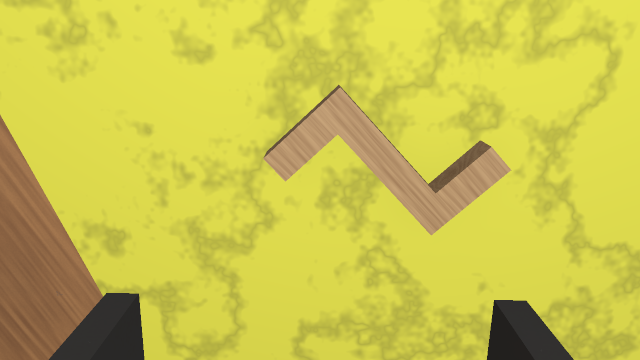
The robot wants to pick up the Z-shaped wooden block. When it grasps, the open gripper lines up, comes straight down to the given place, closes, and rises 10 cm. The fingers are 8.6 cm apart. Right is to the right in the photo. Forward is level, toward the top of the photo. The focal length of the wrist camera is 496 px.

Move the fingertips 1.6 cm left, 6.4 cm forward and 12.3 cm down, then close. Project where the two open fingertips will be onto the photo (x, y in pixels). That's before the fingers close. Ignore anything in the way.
(187, 59) and (377, 62)

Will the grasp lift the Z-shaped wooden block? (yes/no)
no
